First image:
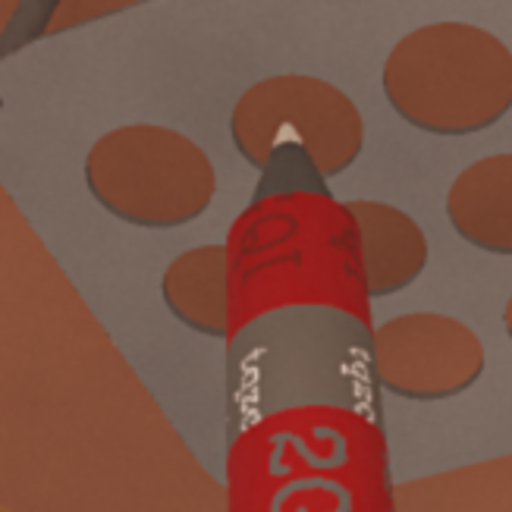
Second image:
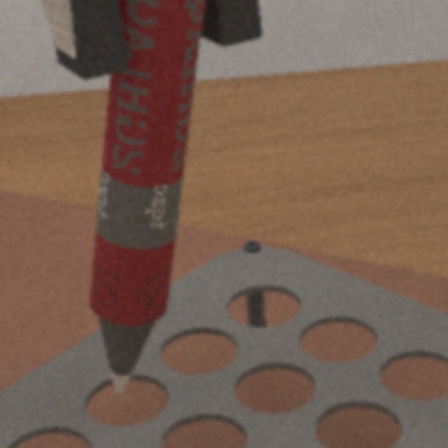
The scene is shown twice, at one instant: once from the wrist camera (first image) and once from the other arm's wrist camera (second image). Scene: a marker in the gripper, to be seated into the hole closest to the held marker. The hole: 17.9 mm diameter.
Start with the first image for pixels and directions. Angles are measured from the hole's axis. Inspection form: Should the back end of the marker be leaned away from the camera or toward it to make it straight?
The back end should be leaned 2° toward the camera.

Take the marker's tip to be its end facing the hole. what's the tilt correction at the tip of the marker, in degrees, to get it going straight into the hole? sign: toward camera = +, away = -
-2°

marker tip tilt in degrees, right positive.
-10

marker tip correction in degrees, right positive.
10

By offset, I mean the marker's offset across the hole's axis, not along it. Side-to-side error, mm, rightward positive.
-1.4 mm

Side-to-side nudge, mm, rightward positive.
1.4 mm

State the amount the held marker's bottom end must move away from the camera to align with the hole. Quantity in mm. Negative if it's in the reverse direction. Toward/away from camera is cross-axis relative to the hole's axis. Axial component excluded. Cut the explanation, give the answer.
1.3
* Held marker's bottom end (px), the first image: [286, 128]
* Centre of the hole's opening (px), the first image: [297, 129]
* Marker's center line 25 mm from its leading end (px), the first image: [295, 260]
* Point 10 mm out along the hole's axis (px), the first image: [287, 174]
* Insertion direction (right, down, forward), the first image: [0.01, -0.51, 0.86]
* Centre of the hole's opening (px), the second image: [127, 400]
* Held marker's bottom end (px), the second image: [119, 390]
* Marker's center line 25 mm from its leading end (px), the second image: [129, 291]
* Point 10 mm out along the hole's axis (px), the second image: [123, 361]
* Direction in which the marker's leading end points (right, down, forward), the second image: [-0.13, 0.91, 0.40]
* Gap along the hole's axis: 1.9 mm
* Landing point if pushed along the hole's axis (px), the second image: [120, 397]
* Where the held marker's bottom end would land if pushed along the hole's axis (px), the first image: [288, 120]
